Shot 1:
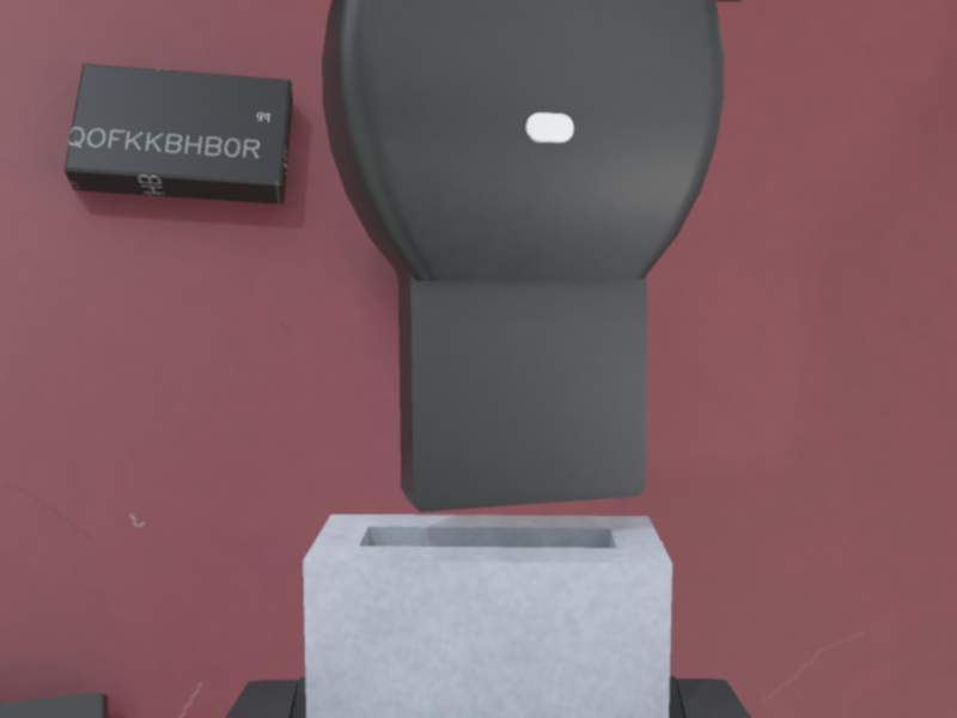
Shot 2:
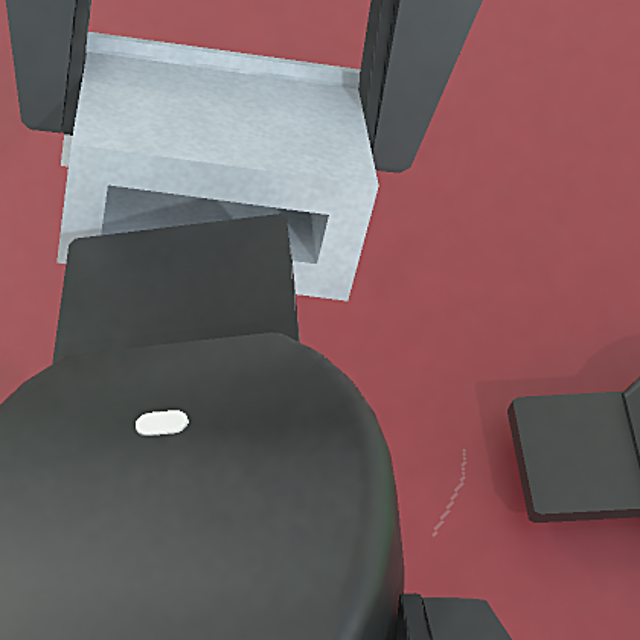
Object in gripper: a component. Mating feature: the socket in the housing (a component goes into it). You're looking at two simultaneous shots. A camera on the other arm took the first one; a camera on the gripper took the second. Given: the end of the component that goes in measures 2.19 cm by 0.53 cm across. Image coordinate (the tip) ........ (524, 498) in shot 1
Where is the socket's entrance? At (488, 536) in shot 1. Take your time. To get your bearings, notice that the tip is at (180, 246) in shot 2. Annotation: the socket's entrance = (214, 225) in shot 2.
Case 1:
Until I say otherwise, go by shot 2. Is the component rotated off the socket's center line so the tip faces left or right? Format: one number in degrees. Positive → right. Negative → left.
0

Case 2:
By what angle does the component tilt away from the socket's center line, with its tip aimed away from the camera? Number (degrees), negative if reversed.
-2

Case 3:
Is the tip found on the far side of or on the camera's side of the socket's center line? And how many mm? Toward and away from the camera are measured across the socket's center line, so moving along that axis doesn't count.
far side, 0.3 mm

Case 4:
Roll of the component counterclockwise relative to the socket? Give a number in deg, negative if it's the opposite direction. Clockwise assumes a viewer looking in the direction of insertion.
17

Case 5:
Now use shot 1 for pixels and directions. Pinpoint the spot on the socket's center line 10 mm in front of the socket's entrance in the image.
(488, 429)

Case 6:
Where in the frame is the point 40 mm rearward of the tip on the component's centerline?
(522, 52)

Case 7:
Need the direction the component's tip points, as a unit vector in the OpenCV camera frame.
[0.01, 1.00, 0.08]

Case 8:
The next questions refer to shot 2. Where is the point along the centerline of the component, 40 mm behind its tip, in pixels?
(174, 560)

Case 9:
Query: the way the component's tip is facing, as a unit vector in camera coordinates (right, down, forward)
[0.03, -0.56, 0.83]

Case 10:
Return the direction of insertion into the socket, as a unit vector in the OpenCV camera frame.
[0.03, -0.52, 0.85]

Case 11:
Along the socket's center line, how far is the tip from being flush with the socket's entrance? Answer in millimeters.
3.4 mm

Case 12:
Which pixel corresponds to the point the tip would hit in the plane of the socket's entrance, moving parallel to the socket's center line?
(181, 227)

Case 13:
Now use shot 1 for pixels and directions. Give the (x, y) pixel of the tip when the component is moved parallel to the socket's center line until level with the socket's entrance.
(523, 534)

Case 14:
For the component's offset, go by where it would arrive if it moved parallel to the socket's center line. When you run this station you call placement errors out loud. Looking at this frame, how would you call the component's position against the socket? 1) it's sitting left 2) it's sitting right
2

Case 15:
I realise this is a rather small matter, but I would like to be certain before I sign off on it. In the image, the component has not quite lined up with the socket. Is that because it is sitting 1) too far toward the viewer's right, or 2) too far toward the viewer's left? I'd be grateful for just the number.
1
